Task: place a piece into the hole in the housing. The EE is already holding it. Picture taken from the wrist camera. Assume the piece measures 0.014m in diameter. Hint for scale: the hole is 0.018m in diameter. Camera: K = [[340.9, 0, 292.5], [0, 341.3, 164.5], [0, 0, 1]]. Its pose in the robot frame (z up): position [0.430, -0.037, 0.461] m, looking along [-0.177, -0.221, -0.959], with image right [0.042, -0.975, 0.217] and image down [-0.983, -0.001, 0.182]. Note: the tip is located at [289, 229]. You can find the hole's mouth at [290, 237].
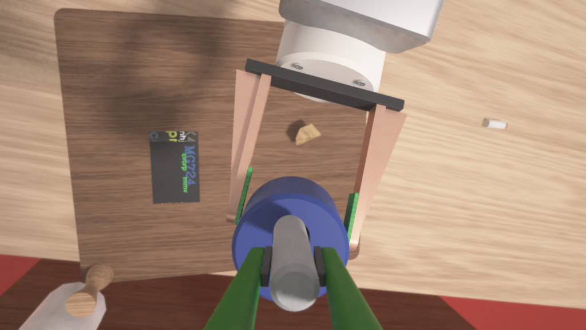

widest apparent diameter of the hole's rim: 39 px
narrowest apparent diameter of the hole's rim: 36 px
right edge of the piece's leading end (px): [301, 229]
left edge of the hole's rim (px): [271, 237]
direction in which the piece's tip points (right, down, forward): [-0.04, -0.10, 0.99]
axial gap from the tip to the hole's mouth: 5.9 mm
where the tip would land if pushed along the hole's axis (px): [289, 225]
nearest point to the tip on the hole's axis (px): [290, 242]
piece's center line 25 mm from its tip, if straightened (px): [289, 254]
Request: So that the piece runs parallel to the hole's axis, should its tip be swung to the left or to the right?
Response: right
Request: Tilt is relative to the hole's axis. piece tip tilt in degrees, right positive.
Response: -2
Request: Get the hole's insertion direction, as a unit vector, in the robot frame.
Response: [0.00, -0.22, -0.98]
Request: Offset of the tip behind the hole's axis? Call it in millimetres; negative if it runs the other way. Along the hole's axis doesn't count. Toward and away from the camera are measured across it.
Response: -6.2
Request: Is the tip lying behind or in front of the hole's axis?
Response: in front
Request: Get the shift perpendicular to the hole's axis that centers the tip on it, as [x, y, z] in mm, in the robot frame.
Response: [-6.2, -0.7, 0.2]
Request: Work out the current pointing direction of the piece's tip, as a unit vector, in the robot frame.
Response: [-0.08, -0.19, -0.98]
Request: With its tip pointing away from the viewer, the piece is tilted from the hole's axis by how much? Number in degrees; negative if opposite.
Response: +5
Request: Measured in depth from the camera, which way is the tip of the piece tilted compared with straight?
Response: Away from the camera
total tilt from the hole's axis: 5°
